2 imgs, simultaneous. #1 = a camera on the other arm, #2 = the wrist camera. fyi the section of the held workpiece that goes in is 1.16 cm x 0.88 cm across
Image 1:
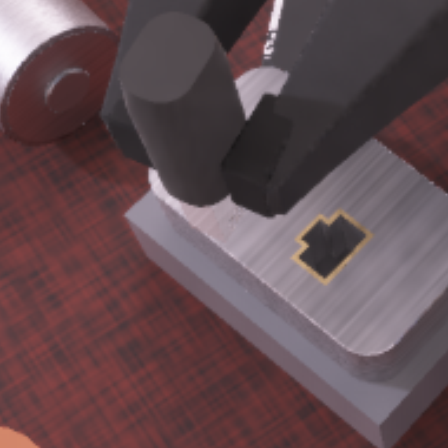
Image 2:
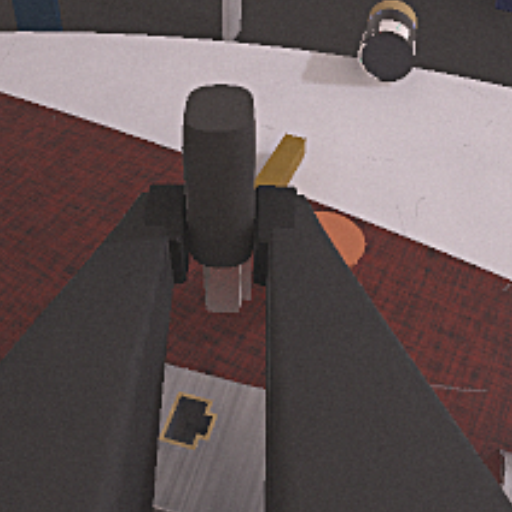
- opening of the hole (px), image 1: (332, 246)
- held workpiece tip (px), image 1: (226, 207)
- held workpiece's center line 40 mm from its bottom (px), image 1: (173, 72)
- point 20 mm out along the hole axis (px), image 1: (321, 198)
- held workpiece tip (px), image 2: (224, 290)
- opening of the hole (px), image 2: (186, 420)
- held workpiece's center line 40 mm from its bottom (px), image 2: (219, 126)
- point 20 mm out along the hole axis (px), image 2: (178, 377)
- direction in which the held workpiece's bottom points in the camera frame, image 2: [-0.03, 0.67, 0.74]
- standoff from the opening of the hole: 33 mm
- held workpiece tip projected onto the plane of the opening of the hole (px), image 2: (227, 373)
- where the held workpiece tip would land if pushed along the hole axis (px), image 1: (256, 285)
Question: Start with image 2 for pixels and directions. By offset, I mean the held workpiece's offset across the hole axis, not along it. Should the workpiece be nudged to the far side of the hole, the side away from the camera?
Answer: No
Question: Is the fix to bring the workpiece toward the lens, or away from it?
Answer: Toward the lens, 12 mm.
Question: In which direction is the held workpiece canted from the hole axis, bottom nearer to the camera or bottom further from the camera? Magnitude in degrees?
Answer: 0 degrees
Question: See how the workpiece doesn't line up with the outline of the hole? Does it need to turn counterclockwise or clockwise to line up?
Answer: clockwise
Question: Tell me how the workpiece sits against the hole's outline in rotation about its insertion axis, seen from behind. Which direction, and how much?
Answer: Counterclockwise, 15 degrees
